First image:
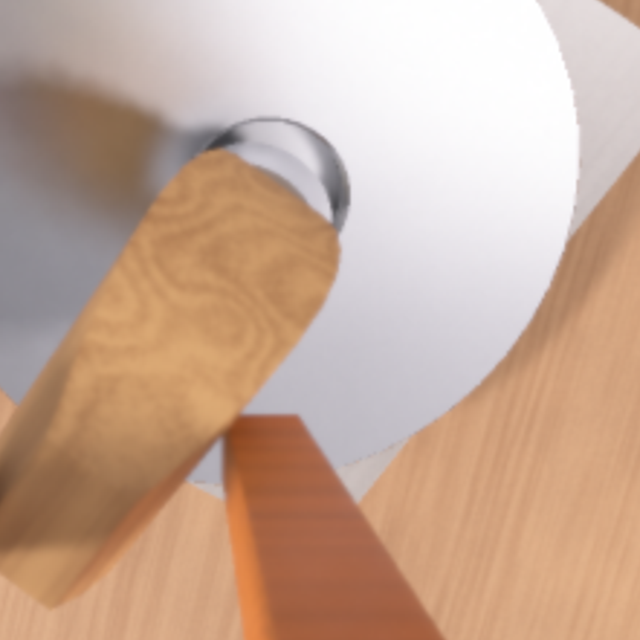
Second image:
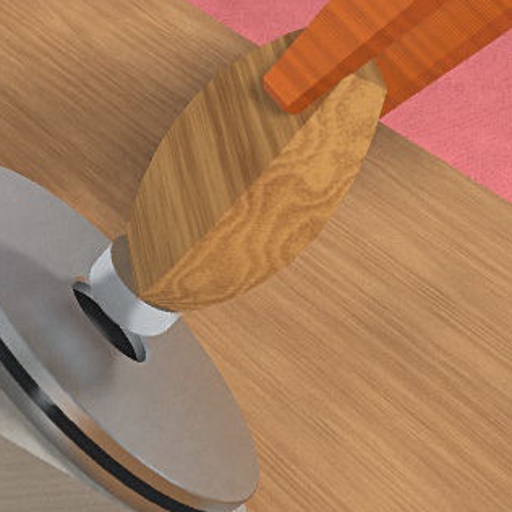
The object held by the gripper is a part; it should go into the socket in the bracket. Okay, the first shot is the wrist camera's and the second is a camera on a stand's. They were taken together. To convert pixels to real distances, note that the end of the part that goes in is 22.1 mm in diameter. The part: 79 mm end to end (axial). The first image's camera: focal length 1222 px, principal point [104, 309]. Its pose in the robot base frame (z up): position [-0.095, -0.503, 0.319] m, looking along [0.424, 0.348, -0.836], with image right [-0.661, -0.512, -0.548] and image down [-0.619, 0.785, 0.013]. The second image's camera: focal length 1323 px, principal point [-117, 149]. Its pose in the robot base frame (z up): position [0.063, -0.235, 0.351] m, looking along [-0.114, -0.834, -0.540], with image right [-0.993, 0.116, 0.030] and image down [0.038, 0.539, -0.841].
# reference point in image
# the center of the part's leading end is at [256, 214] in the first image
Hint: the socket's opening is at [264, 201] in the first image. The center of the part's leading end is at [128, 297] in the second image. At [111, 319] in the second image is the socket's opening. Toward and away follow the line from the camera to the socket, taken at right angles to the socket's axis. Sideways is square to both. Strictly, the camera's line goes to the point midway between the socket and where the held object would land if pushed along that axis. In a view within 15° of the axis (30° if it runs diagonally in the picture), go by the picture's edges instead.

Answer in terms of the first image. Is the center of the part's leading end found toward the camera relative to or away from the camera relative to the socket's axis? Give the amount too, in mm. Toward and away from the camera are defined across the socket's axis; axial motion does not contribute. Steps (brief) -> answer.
The first image: tip at [256, 214], socket at [264, 201]
The second image: tip at [128, 297], socket at [111, 319]
Let g be the gap along the axis, d the offset away from the first image's camera, and s the offset to the right in the first image
s ≈ -1.8 mm
In the first image it looks 1.3 mm out along the axis: 0.34 g + 0.94 d + 0.01 s = 1.3
In the second image it looks 6.2 mm out along the axis: 0.95 g + 0.01 d + 0.31 s = 6.2
Solving: g = 7.1 mm, d = -1.2 mm
Answer: toward, 1.2 mm

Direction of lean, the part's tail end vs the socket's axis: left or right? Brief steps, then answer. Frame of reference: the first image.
Tip at [256, 214]
50 mm back along its center line: [149, 374]
If it were straight, that would be at [309, 371]
The difference has a component of 152.7 px left
At about 9.32 px/mm, that's 152.7 / 9.32 = 16.4 mm
Its tail end leans asin(16.4 / 50) = 19° that way, so its tip points right
Answer: left
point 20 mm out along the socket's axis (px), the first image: [282, 249]
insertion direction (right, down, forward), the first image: [0.00, -0.41, 0.91]
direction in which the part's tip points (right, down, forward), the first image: [0.34, -0.42, 0.84]
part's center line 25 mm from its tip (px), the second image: [192, 229]
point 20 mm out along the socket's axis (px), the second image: [174, 263]
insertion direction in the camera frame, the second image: [-0.66, 0.67, 0.34]
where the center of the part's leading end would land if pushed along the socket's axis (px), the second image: [106, 317]
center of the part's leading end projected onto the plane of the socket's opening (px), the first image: [250, 198]

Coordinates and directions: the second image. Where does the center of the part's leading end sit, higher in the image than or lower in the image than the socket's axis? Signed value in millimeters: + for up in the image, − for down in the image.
1.1

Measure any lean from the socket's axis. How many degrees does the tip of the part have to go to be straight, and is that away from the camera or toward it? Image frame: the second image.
19°, toward the camera

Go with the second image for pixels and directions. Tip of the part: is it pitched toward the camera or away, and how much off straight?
Away, 19°
